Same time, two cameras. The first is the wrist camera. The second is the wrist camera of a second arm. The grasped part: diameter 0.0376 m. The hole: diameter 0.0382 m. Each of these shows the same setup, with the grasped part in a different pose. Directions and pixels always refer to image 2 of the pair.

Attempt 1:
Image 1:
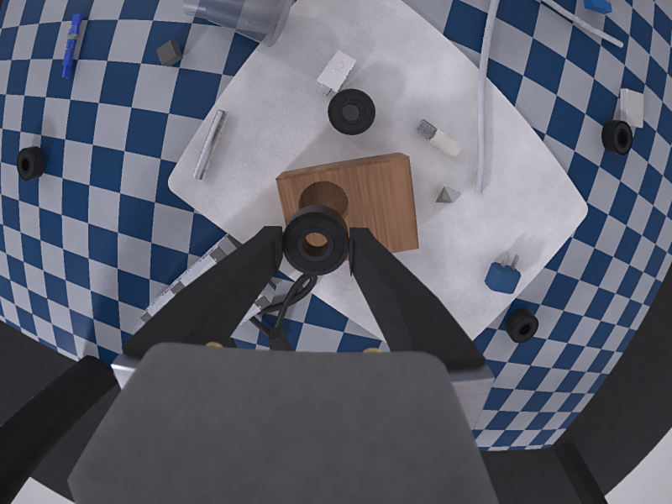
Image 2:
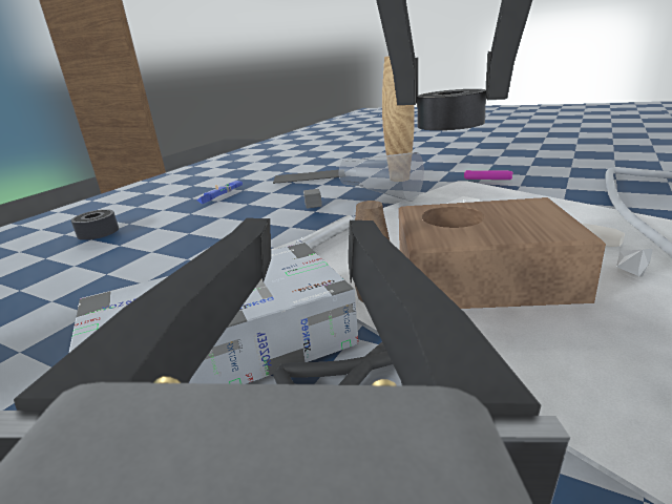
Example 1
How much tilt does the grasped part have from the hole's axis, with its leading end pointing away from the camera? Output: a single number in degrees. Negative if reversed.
-0.1
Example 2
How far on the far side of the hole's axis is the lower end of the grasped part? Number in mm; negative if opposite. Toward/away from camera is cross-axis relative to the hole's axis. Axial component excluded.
-4
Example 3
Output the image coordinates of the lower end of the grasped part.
(450, 124)
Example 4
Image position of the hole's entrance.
(452, 216)
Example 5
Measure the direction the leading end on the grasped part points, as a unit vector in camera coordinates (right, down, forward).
[0.10, 0.91, 0.41]
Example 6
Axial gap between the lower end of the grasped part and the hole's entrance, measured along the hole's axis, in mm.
58 mm

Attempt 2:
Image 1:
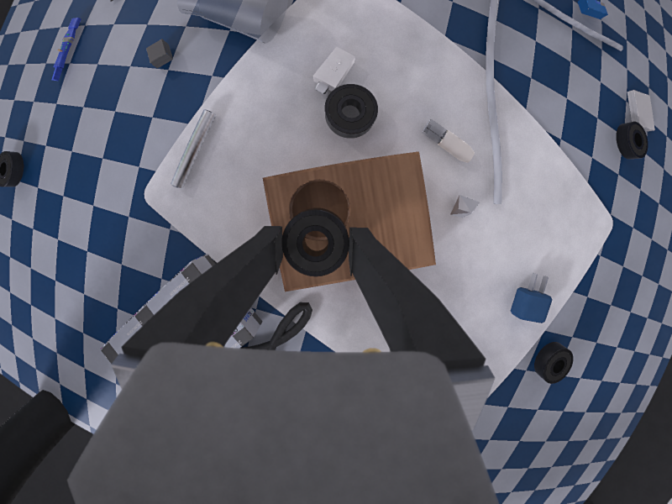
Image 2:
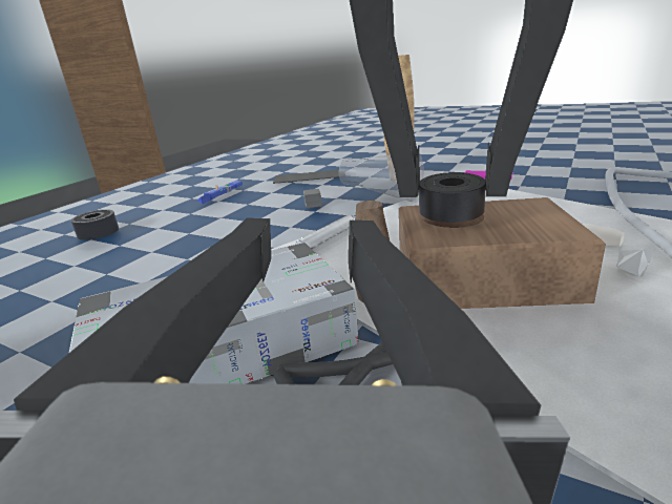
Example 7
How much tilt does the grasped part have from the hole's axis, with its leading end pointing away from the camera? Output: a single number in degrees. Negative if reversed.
2.2
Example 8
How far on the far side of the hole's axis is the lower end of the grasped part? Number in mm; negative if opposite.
-17
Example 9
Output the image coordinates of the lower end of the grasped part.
(451, 209)
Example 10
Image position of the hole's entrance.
(452, 216)
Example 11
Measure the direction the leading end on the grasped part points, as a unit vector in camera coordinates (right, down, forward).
[0.10, 0.89, 0.45]
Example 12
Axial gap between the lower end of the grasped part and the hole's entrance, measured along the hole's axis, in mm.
10 mm
